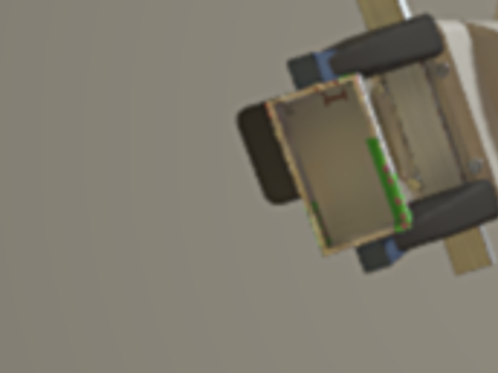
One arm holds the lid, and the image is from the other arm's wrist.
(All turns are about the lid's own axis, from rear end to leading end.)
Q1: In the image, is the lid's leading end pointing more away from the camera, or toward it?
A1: Toward
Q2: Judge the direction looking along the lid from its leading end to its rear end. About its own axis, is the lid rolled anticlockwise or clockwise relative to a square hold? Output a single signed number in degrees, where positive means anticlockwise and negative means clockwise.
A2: 0
